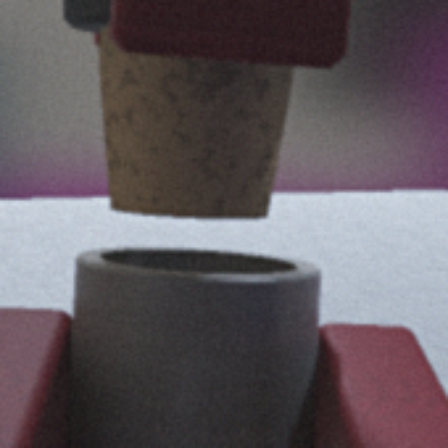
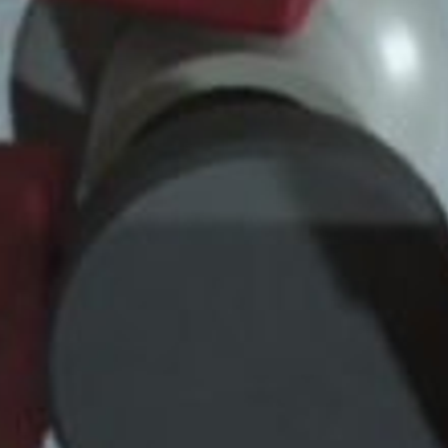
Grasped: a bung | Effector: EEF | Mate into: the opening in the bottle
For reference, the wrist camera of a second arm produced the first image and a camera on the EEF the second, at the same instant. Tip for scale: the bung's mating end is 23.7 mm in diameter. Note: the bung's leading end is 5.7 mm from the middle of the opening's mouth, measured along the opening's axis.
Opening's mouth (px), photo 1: (198, 260)
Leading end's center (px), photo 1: (188, 212)
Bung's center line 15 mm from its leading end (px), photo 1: (195, 89)
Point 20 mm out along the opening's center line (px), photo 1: (206, 95)
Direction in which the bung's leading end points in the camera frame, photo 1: [-0.05, 1.00, -0.02]
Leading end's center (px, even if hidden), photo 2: (252, 216)
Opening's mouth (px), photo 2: (236, 210)
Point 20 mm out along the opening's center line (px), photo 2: (240, 285)
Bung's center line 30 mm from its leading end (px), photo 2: (262, 342)
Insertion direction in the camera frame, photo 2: [-0.02, -0.10, 0.99]
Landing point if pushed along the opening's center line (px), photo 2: (250, 197)
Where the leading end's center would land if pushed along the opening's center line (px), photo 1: (186, 258)
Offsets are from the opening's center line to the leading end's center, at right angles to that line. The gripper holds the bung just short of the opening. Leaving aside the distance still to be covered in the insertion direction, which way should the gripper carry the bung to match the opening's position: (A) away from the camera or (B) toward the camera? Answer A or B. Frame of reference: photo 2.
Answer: A
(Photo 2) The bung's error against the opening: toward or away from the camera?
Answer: Toward
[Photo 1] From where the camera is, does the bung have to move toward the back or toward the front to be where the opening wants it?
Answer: front
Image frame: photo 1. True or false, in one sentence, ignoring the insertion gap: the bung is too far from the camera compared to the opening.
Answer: True, it is too far from the camera.
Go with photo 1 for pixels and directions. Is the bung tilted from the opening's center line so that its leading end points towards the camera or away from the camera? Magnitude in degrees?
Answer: 0 degrees
